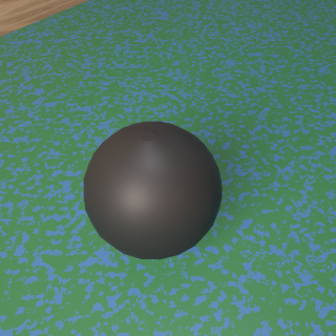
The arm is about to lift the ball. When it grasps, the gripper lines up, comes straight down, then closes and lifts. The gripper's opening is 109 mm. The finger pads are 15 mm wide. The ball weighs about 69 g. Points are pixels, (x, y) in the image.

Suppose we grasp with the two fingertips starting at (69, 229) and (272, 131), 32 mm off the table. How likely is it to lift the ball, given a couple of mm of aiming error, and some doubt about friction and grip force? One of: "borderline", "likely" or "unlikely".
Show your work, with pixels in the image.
Way in: clear.
The fingers overlap it by 28 mm from their tips.
Width at the pads: 59 mm
Once gripped, the pads press on it about 10° from head-on.
Weight: about 69 g
Center of mass: (154, 190), 2 mm horizontally from the middle of where it's gripped
The pads can hold that.
Answer: likely
